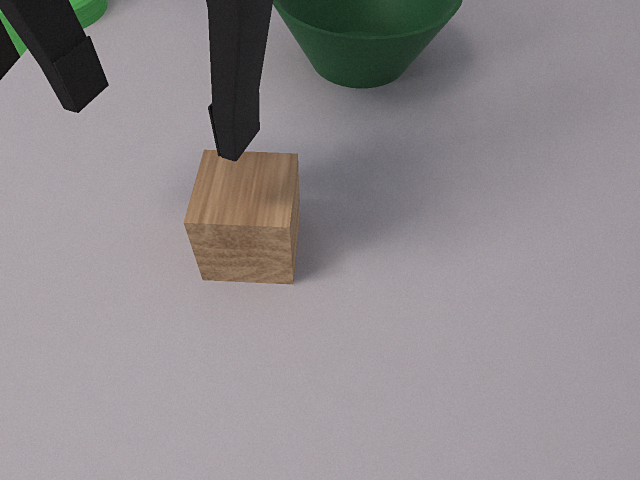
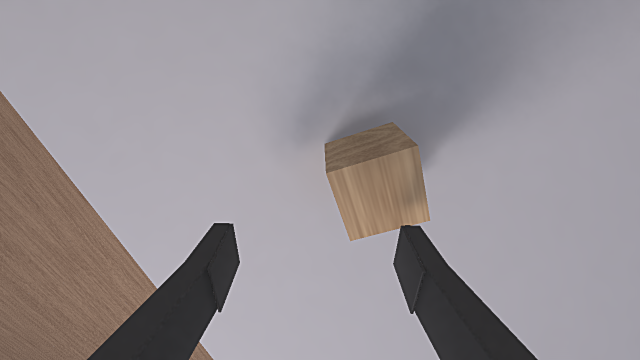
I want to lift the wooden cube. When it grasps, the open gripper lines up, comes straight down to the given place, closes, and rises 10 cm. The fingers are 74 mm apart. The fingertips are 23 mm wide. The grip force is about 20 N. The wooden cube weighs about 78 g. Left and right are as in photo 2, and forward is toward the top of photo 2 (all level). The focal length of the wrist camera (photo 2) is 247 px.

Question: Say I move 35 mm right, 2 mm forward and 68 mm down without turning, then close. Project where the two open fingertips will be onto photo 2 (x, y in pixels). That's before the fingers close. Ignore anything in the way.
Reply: [315, 175] and [420, 176]

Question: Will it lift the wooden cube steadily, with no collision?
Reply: Yes.
